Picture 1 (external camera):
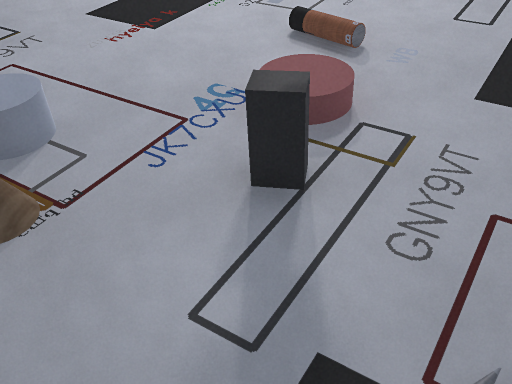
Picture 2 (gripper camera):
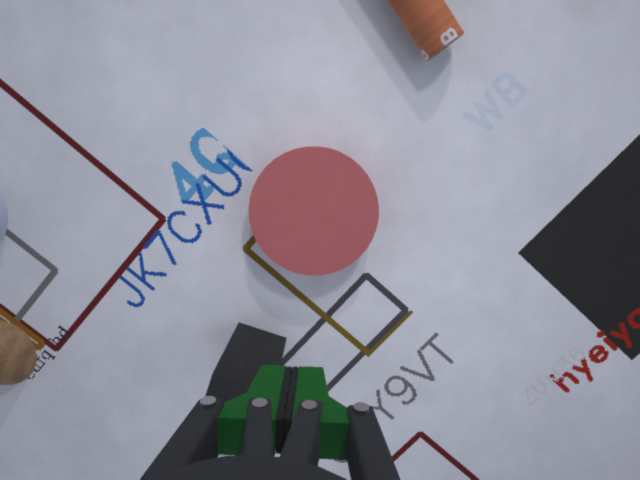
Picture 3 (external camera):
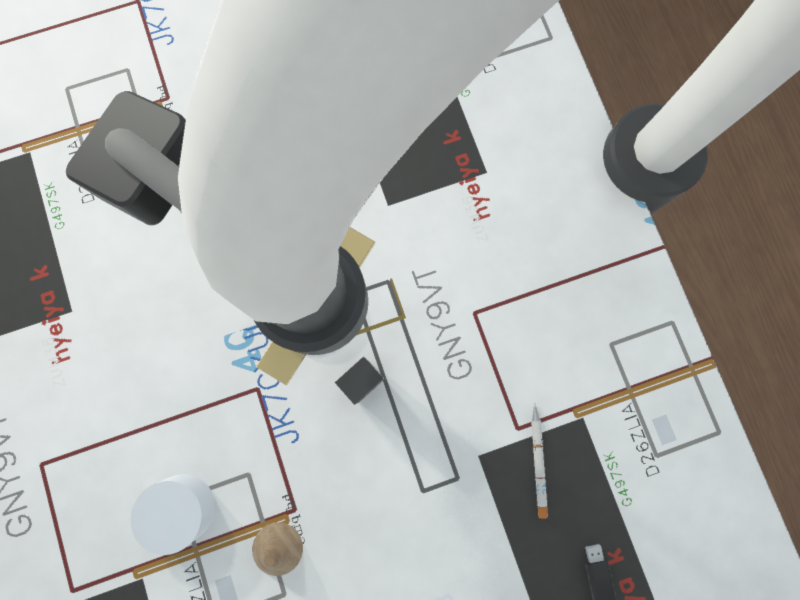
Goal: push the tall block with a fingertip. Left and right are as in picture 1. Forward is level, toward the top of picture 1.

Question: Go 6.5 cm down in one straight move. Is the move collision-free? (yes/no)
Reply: yes
